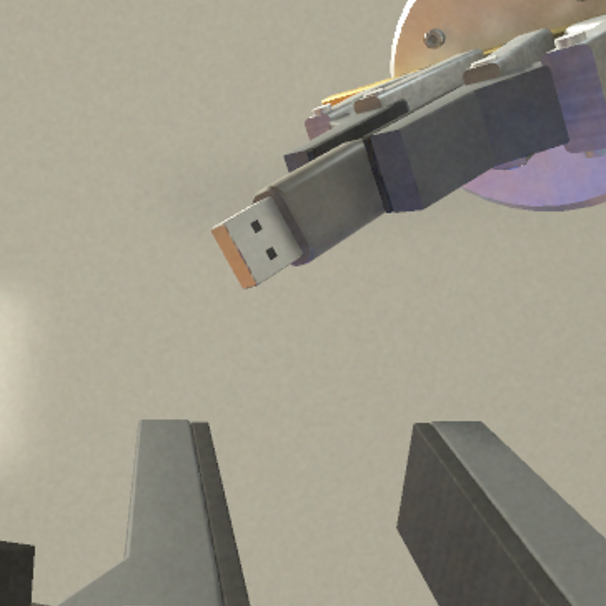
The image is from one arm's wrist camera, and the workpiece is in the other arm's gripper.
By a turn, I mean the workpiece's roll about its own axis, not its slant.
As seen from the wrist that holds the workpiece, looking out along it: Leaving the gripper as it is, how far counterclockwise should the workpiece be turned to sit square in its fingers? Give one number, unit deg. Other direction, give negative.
13
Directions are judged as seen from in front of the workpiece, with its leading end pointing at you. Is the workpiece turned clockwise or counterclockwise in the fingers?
Counterclockwise
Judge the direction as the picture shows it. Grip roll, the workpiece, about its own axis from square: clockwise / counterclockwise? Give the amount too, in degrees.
13° counterclockwise
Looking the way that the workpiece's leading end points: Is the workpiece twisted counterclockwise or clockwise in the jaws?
Clockwise
